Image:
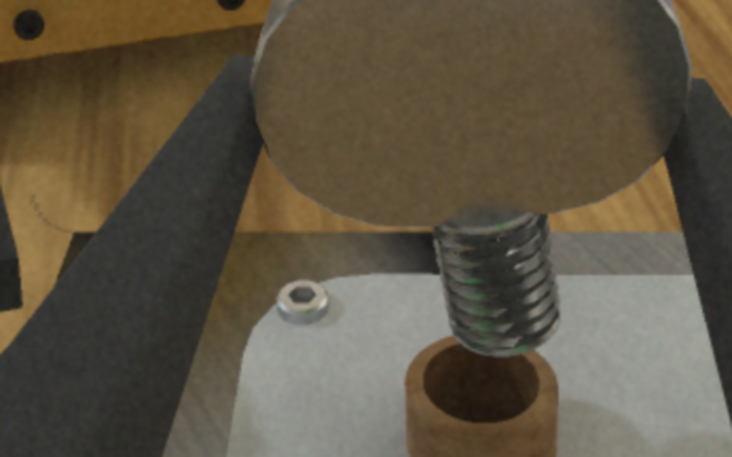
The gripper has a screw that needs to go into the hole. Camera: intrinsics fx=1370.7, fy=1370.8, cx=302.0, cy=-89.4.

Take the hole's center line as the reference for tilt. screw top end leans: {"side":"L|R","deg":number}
{"side":"L","deg":7}
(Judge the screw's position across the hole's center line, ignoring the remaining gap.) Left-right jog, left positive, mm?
2 mm
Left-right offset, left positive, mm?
-2 mm
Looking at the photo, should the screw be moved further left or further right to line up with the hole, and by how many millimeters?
Further left, 2 mm
